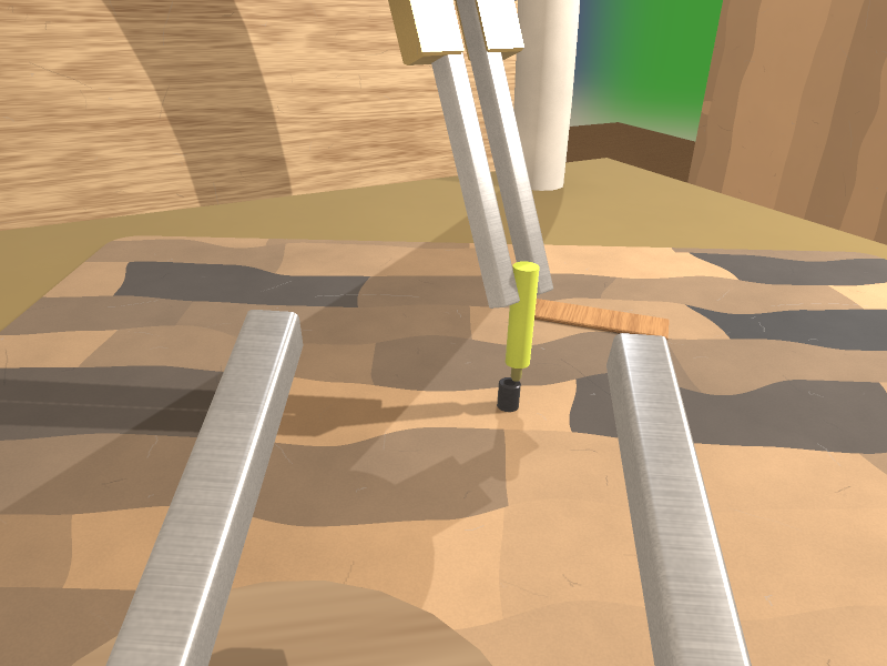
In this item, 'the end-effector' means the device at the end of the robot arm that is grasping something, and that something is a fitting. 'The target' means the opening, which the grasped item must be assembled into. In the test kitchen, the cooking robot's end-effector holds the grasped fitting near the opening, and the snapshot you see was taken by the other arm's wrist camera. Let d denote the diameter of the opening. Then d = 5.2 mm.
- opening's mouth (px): (509, 382)
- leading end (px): (515, 379)
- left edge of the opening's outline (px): (503, 381)
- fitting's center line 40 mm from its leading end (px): (524, 290)
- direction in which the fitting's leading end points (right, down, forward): [-0.03, 0.89, 0.46]
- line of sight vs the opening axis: 59°

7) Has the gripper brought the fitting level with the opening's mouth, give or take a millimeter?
yes
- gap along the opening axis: 0.2 mm
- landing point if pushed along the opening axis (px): (515, 379)

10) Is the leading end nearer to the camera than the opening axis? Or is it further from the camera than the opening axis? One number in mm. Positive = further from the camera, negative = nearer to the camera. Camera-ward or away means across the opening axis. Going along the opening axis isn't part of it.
2.5

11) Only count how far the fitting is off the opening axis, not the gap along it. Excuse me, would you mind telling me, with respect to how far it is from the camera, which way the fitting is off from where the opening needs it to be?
Too far from the camera

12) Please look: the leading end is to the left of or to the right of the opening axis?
right

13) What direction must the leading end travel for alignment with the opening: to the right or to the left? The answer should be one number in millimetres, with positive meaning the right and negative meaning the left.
-2.4
